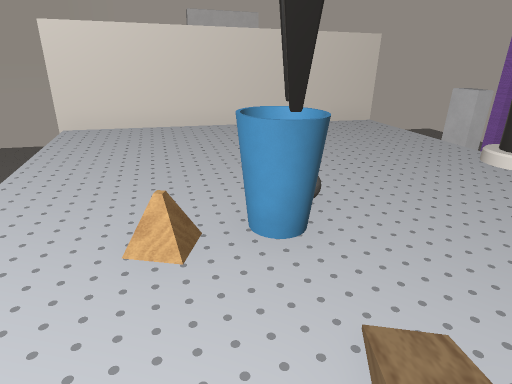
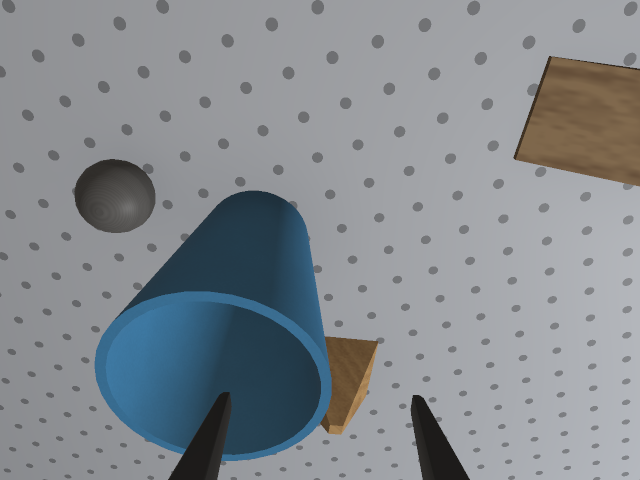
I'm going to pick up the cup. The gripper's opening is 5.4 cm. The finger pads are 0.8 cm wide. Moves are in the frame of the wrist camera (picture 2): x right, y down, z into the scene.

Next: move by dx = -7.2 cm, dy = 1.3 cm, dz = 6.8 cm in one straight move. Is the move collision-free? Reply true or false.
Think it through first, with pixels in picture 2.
Path of the gripper's tip: (321, 401) to (161, 375)
Height above the table: 11.0 cm to 5.9 cm
After 3.4 cm, a finger hits the cup at (328, 401).
Answer: false
